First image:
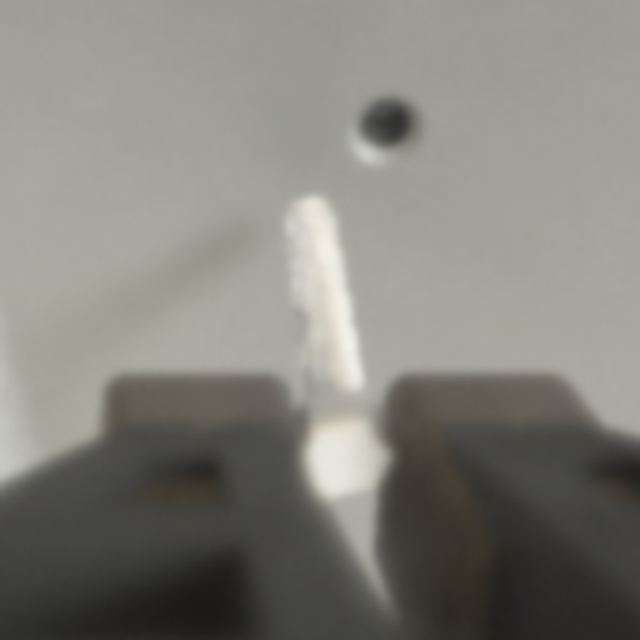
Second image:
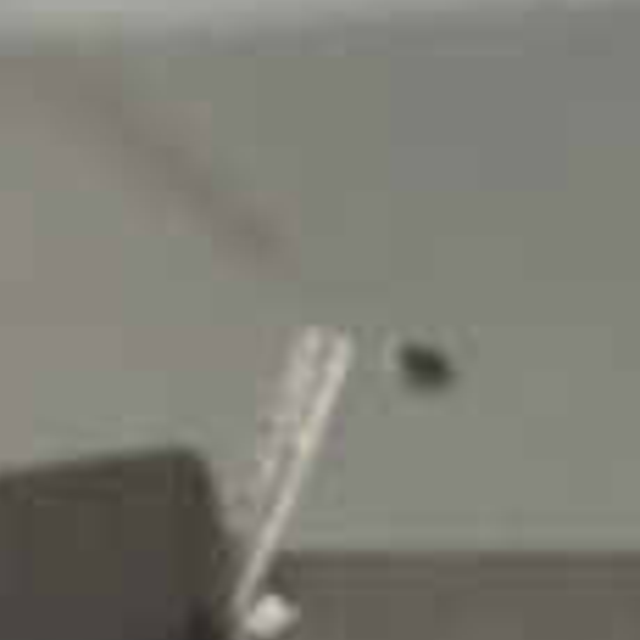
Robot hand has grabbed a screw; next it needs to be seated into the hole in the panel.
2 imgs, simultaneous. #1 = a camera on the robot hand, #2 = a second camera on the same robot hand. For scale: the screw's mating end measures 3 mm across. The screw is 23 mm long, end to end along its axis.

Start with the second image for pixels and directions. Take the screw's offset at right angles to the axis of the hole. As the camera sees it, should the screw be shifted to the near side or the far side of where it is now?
the far side
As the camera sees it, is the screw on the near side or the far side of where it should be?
the near side
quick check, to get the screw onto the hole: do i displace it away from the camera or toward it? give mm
away from the camera, 2 mm
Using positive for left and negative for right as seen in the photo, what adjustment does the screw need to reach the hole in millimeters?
-6 mm
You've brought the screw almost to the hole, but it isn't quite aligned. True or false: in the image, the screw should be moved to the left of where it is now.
False
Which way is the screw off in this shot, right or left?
It's off to the left.
